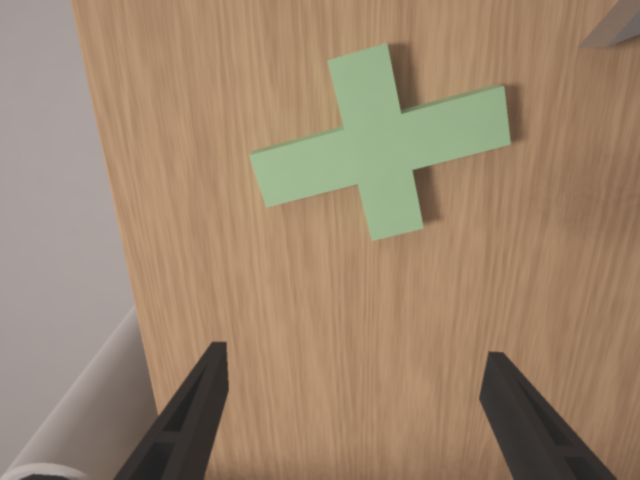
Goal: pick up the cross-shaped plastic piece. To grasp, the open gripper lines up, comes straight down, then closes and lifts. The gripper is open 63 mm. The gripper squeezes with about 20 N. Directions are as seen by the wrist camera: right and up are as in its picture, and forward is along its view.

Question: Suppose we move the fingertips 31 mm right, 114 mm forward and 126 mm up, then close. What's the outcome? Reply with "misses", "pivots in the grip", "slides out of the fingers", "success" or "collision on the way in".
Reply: collision on the way in
